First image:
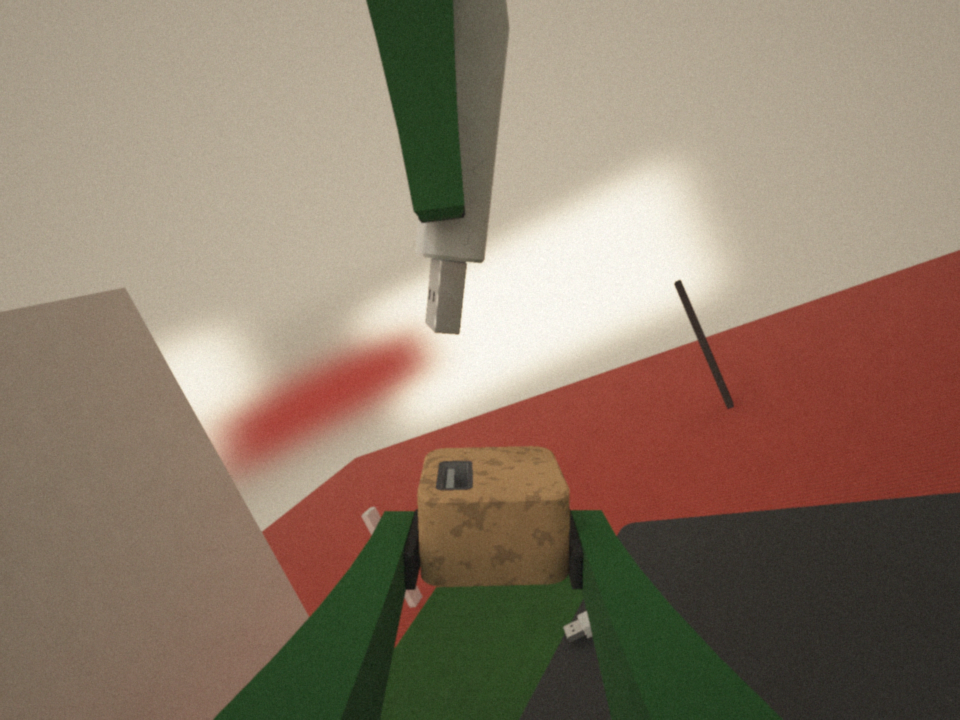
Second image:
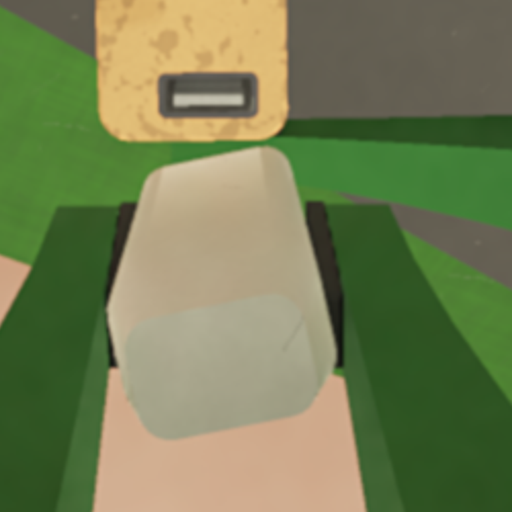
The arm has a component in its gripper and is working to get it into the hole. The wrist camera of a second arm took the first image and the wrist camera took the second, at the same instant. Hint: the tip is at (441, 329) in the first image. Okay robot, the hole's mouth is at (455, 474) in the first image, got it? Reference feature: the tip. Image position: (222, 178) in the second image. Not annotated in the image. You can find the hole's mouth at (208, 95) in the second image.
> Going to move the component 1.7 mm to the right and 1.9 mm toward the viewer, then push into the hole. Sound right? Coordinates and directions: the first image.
No. That move goes the wrong way. Swing the component's rear end 7° to the left, pivoting on its tip. Twist it 11° clockwise, as seen from its rear end. Move the component 1.7 mm to the right and 1.9 mm away from the viewer. Then guide it straight in.
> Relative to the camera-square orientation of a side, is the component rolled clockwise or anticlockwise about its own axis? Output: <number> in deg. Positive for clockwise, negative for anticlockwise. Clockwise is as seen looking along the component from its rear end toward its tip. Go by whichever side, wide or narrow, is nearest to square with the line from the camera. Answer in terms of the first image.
-9
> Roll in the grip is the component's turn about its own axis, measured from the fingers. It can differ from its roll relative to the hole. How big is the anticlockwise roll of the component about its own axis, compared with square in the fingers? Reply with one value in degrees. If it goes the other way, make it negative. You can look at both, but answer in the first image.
11
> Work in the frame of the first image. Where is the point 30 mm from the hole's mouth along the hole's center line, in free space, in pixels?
(450, 314)
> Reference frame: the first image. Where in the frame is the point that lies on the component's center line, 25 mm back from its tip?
(455, 181)
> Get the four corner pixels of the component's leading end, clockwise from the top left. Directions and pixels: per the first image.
(424, 323), (448, 325), (460, 335), (433, 333)
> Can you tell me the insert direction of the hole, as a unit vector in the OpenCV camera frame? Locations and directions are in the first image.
[0.02, 0.98, 0.18]
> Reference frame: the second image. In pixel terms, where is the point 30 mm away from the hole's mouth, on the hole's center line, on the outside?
(204, 171)
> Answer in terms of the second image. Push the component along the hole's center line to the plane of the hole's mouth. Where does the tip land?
(222, 106)
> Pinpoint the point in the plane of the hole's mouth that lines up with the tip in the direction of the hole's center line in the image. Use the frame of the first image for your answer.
(445, 478)
